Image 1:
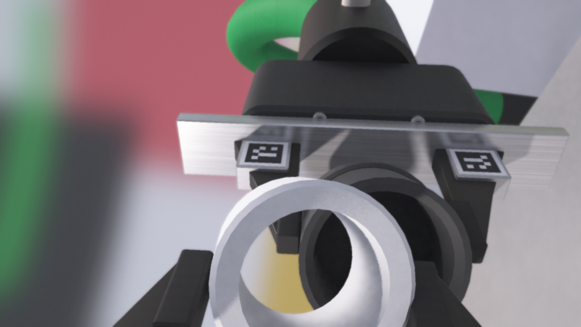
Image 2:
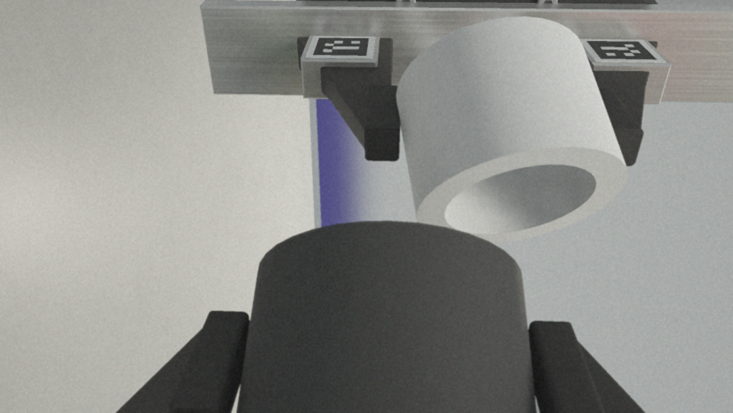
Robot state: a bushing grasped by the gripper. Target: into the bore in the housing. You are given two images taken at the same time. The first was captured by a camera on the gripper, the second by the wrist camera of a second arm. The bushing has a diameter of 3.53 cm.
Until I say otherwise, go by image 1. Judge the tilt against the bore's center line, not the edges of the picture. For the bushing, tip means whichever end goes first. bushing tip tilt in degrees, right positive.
-10
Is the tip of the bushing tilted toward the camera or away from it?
away
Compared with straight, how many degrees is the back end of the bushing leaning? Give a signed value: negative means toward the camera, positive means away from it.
-3°
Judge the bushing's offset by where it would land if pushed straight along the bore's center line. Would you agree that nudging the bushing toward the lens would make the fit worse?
Yes
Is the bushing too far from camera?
No
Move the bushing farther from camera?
Yes
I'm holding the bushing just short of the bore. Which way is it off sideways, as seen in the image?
Left.
